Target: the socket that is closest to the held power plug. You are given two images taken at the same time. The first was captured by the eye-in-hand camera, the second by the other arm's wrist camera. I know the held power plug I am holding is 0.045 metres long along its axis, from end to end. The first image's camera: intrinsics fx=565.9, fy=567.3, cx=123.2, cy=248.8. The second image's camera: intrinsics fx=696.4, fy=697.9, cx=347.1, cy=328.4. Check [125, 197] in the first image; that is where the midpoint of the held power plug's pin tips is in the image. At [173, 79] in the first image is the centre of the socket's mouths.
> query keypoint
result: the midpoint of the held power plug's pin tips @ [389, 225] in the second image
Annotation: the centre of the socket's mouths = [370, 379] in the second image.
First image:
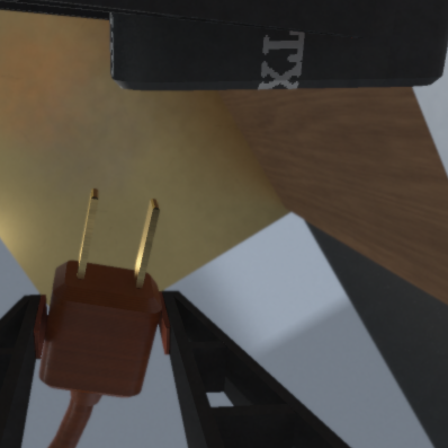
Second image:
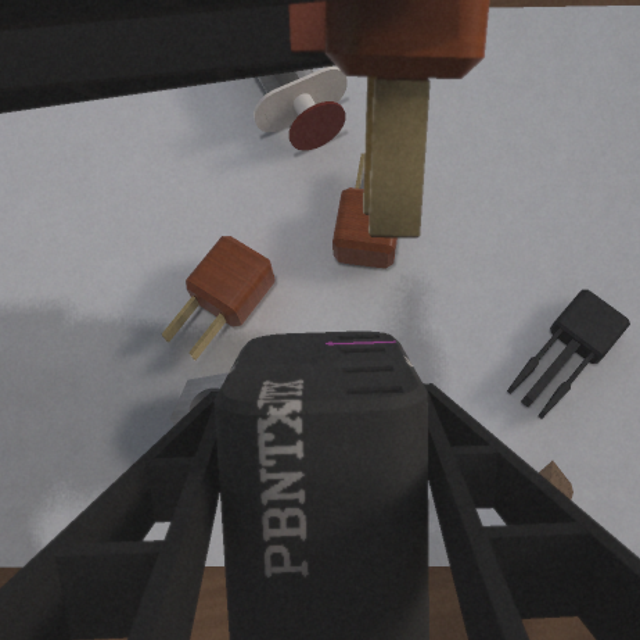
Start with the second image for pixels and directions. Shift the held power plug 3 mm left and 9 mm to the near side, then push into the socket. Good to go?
Not yet. That move goes the wrong way. Tilt the held power plug's tail end 3° left and 11° to the far side, pivoting on its leading end. Shift the held power plug 3 mm left and 9 mm to the far side. Then slide it straight in.

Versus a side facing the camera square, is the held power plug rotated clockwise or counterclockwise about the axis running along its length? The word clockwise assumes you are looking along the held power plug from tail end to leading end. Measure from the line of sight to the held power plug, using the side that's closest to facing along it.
counterclockwise
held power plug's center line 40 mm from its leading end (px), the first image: [92, 358]
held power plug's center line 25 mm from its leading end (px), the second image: [399, 19]
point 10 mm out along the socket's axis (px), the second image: [368, 314]
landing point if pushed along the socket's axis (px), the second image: [392, 395]
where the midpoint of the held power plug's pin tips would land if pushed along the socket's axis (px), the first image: [124, 79]
